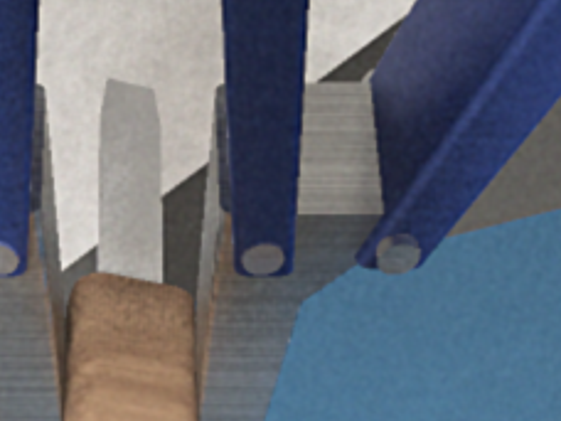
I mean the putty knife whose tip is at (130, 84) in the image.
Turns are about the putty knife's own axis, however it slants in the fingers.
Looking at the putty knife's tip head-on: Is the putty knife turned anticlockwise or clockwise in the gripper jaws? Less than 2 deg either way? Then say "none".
Anticlockwise
